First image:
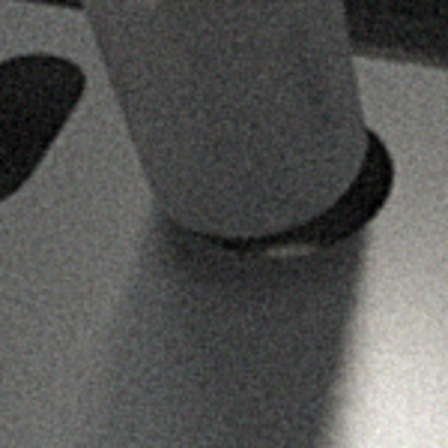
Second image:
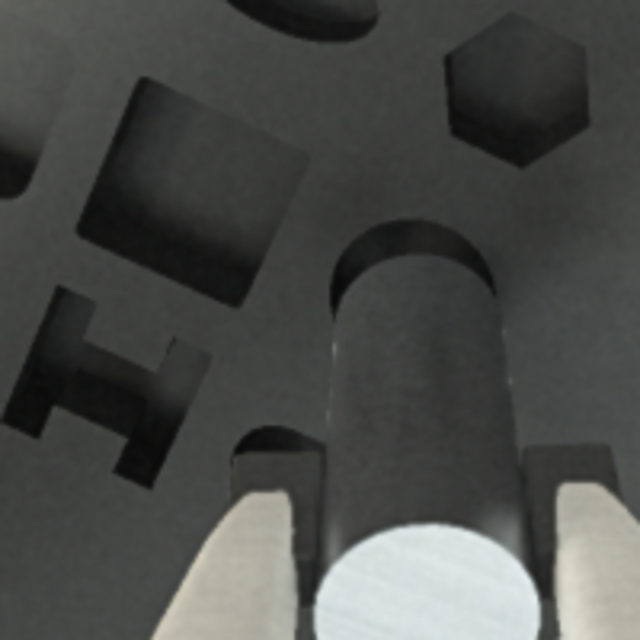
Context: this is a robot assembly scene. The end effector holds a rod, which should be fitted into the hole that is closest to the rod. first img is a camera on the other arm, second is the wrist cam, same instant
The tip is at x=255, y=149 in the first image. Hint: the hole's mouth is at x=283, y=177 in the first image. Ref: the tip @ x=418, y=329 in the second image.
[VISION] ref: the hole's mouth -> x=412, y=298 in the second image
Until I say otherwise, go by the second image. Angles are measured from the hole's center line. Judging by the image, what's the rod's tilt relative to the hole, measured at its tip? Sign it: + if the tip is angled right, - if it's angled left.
-6°
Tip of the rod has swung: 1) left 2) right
1
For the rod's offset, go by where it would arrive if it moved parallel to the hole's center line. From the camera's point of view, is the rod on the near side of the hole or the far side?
The far side.
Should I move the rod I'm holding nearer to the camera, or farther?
I should move it nearer.
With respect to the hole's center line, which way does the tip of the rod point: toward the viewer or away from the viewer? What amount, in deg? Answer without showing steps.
toward, 4°
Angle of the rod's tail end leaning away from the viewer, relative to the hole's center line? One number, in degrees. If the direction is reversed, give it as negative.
4
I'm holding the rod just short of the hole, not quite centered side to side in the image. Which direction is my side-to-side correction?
Leftward.
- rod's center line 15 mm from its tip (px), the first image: x=226, y=45
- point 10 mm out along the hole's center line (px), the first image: x=275, y=106
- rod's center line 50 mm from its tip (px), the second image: x=424, y=526
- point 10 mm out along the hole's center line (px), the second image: x=406, y=323
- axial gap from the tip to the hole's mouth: 5.6 mm
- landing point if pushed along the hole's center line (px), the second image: x=421, y=315
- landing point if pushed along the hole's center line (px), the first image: x=260, y=188
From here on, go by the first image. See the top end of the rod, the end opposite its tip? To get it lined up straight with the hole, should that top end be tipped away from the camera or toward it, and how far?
Away from the camera, 5 degrees.
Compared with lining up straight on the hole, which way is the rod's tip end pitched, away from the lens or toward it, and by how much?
Away from the lens, 5°
